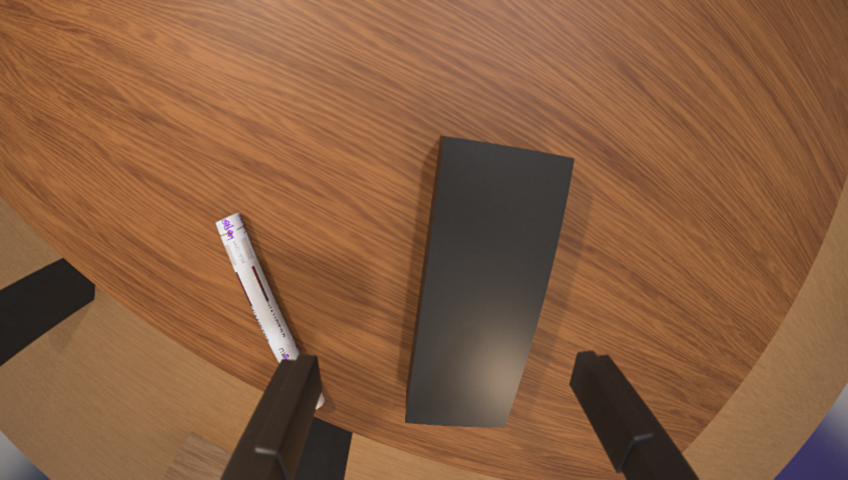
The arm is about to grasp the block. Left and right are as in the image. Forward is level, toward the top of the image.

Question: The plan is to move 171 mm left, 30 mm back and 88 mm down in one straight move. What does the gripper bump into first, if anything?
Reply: Nothing

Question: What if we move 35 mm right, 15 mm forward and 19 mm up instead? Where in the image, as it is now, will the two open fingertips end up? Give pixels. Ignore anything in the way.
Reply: [449, 374] and [710, 346]

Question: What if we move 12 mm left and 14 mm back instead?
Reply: [291, 403] and [530, 405]

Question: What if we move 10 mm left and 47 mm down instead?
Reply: [323, 302] and [508, 303]

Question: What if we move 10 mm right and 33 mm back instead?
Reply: [363, 449] and [577, 438]

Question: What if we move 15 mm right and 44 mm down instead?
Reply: [383, 306] and [566, 304]

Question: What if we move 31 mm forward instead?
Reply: [306, 275] and [590, 276]
